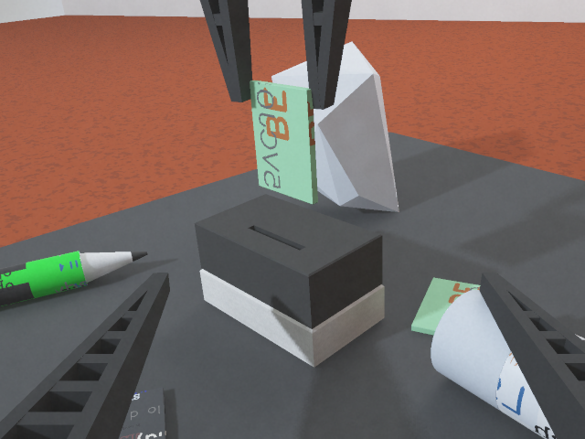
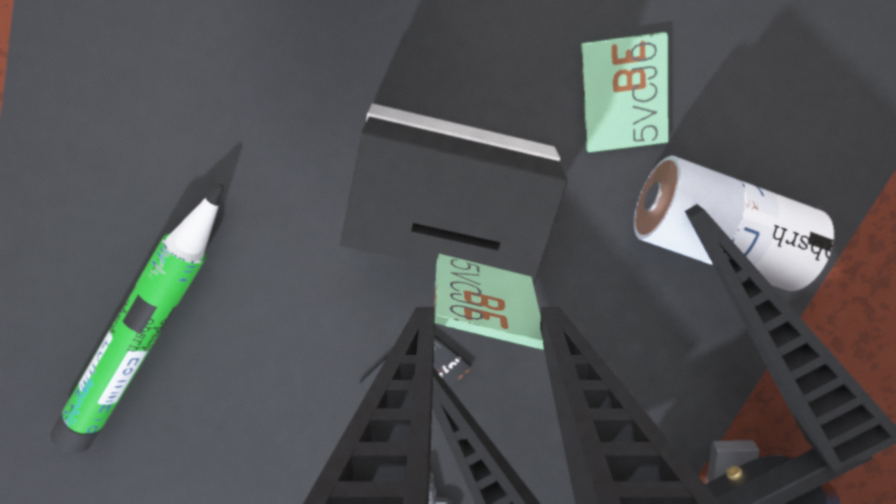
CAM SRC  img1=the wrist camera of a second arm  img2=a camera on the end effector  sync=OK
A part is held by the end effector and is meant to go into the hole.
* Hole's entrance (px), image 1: (275,237)
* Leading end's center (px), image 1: (287,193)
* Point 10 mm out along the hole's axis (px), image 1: (273,208)
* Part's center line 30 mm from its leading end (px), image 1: (279,92)
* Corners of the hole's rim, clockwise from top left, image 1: (247,227), (253,225), (305,246), (299,250)
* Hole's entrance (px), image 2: (456,236)
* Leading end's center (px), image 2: (484,268)
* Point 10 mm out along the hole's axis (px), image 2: (456,251)
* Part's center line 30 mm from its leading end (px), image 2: (489,327)
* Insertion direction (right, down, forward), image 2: [0.00, -0.40, 0.92]
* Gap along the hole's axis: 17 mm
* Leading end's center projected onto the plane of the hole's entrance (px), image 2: (481,242)
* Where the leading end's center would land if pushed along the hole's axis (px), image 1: (291,243)

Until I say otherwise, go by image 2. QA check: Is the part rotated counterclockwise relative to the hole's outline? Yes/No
No

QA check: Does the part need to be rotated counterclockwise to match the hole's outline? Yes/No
Yes

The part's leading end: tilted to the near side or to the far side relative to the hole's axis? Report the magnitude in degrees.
Far side, 1°

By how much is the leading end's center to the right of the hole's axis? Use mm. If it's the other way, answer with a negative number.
7

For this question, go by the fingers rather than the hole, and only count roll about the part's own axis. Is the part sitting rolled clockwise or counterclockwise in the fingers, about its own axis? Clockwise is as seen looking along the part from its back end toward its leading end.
Clockwise

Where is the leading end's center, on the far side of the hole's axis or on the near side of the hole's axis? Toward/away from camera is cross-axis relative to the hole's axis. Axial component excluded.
Far side
